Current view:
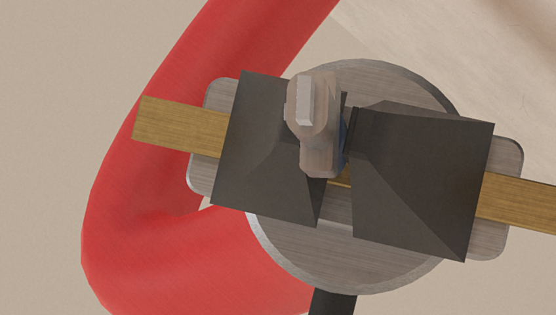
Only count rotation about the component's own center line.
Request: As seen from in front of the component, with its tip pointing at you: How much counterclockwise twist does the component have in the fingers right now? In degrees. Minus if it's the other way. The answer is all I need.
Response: 11
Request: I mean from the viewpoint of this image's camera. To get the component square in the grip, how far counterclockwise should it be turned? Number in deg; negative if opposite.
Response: -11
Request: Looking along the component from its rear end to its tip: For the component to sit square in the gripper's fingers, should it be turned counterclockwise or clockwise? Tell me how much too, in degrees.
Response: counterclockwise, 11°
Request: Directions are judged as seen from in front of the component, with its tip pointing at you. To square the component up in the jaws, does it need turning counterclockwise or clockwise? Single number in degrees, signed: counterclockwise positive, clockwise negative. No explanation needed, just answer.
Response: -11
